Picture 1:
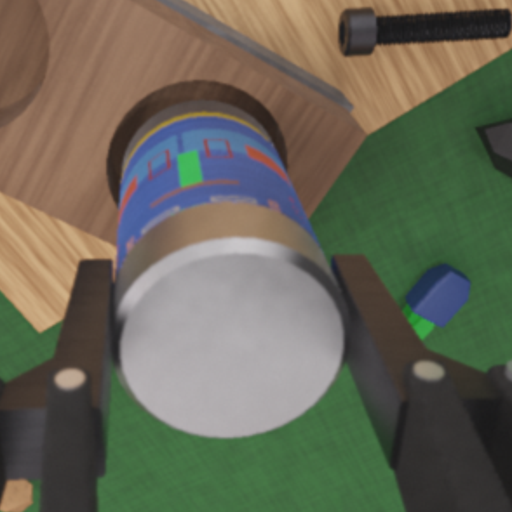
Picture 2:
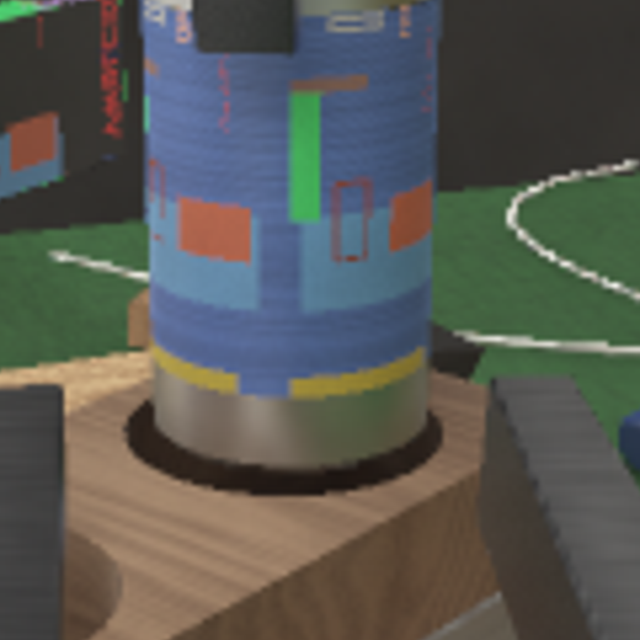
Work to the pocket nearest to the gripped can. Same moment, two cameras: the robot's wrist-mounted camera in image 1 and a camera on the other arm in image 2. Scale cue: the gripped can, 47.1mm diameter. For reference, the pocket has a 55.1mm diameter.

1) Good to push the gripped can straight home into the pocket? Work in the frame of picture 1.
Yes. It's lined up and straight, so guide it straight in.
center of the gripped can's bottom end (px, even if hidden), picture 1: (199, 174)
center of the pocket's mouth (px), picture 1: (197, 169)
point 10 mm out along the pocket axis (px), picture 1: (199, 182)
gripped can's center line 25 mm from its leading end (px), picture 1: (206, 208)
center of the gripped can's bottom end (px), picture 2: (289, 421)
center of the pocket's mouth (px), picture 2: (282, 428)
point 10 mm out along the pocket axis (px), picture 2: (283, 374)
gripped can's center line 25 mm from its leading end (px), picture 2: (289, 283)
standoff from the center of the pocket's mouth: 1.2 mm
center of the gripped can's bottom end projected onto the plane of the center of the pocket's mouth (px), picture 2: (289, 427)
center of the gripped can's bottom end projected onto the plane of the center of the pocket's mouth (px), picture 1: (199, 172)
